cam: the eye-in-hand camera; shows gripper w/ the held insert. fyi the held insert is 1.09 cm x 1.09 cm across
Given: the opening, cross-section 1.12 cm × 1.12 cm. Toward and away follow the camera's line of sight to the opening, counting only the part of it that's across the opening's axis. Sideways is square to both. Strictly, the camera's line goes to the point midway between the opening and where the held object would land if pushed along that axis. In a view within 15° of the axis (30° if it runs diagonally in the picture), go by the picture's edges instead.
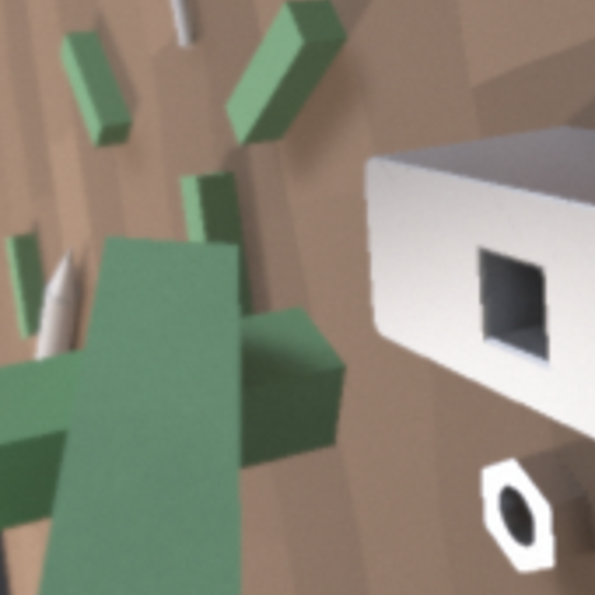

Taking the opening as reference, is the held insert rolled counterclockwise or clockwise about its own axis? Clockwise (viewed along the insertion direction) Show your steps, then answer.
Across its tip, its midline runs from (312, 412) to (323, 334)
Matched to the opening, that would run from (320, 421) to (314, 326)
So it's rolled about 21° clockwise
Answer: Clockwise
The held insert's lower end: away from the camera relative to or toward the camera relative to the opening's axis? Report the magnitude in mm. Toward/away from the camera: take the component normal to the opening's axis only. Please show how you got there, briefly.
Tip at (317, 374), opening at (512, 305)
Gap along the axis ≈ 26.8 mm
Pushed straight in, it lands at (505, 327)
Its miss has a component of 12.7 px away from the camera
Scale that way ≈ 4.91 px/mm
Offset = 12.7 / 4.91 = 2.6 mm
Answer: Away, 2.6 mm
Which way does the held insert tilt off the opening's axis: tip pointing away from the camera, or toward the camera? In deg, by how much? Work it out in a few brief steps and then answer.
Tip at (317, 374)
30 mm back along its center line: (59, 433)
If it were straight, that would be at (63, 438)
The difference has a component of 2.7 px away from the camera
At about 2.43 px/mm, that's 2.7 / 2.43 = 1.1 mm
Its tail end leans asin(1.1 / 30) = 2° that way, so its tip points toward the camera
Answer: Toward, 2°
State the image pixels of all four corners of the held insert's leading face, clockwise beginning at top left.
(301, 306), (346, 365), (335, 445), (291, 382)
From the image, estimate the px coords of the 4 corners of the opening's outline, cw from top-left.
(480, 251), (541, 270), (546, 364), (485, 338)
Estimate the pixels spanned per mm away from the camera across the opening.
5.0
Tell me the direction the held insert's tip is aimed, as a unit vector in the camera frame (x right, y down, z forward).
[0.92, -0.08, 0.38]
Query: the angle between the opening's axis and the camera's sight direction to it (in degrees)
53°
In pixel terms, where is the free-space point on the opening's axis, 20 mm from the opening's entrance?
(374, 339)
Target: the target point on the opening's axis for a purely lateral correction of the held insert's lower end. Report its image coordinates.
(323, 351)
